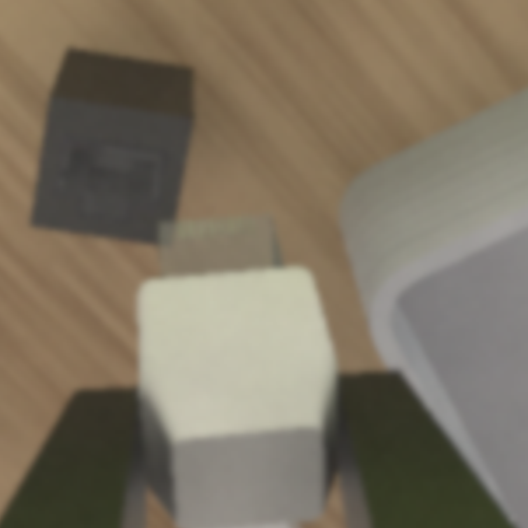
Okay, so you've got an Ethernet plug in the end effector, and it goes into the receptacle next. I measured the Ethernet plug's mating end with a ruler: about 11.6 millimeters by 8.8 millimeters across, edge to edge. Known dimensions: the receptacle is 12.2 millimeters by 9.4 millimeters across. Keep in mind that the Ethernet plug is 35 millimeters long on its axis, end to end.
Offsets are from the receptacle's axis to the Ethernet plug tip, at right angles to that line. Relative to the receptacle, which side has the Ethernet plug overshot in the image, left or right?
Right
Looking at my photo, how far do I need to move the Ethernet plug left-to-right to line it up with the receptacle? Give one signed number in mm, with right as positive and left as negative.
-12.5 mm
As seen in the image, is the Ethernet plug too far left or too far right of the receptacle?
Too far right
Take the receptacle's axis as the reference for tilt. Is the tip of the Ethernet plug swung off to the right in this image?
No.
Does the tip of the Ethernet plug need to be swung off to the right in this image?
Yes.
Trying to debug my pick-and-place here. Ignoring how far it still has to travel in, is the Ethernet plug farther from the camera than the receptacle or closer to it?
Closer
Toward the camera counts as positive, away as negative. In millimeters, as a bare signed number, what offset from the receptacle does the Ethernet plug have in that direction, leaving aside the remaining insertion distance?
5.3
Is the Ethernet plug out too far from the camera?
No
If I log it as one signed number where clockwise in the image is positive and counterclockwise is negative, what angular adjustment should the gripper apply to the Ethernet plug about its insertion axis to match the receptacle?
13°
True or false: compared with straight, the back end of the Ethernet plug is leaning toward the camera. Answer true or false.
false
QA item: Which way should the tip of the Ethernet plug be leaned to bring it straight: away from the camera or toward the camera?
The tip should be leaned 3° away from the camera.
